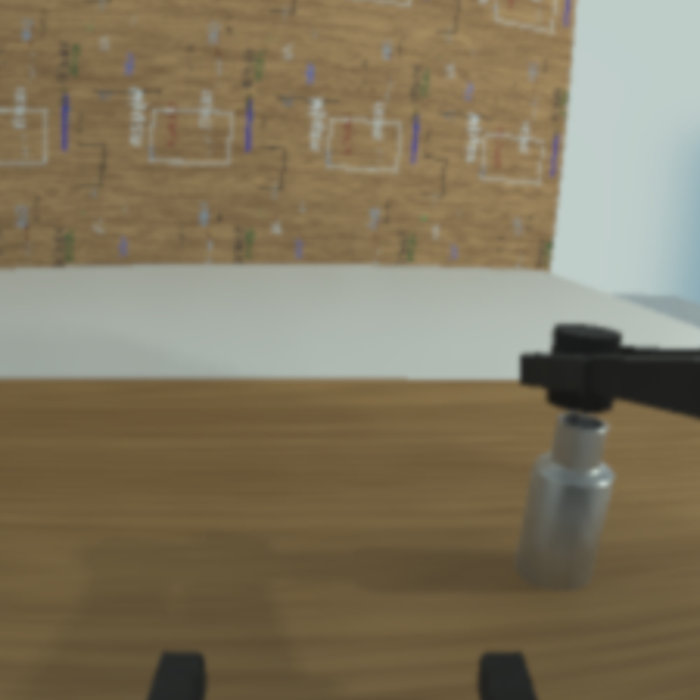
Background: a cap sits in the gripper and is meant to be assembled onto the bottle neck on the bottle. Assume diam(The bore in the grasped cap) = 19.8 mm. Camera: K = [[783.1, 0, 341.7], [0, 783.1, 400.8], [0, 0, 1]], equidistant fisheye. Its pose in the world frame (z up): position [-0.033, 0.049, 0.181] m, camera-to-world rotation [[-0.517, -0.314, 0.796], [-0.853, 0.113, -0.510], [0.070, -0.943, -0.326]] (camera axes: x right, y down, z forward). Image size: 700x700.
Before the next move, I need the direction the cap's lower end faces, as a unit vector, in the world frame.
[-0.05, 0.00, -1.00]
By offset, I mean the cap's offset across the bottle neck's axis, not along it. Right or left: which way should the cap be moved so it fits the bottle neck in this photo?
right
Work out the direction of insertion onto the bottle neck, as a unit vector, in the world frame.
[0.00, 0.00, -1.00]
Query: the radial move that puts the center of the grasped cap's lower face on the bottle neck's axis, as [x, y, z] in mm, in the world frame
[-0.6, -2.8, 0.0]
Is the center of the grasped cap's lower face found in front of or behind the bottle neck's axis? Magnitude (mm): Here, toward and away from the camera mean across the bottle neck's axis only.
Can't tell exactly from this view: somewhere between 12 mm in front and 3 mm behind. I'd look again from closer, or from another side.
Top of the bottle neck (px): [582, 421]
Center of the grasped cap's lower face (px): [579, 403]
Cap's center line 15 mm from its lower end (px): [584, 360]
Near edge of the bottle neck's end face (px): [581, 430]
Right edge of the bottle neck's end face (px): [608, 426]
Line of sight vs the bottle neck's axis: 72°
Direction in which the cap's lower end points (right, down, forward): [-0.04, 0.96, 0.28]
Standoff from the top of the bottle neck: 7 mm
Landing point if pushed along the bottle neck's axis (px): [575, 422]
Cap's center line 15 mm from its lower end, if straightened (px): [586, 360]
